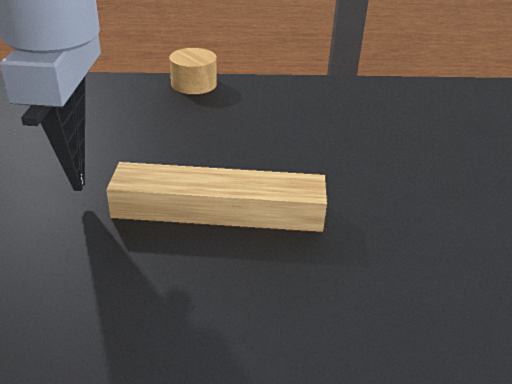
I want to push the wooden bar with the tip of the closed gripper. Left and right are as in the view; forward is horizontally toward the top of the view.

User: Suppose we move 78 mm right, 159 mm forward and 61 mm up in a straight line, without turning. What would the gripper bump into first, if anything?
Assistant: Nothing
